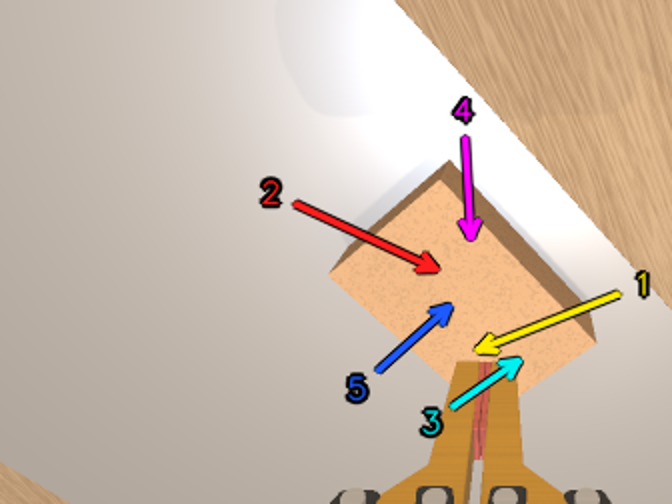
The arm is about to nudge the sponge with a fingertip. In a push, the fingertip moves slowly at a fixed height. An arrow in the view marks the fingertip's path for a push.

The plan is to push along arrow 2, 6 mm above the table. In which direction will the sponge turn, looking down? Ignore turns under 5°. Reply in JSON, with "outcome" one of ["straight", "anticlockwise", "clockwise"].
{"outcome": "straight"}
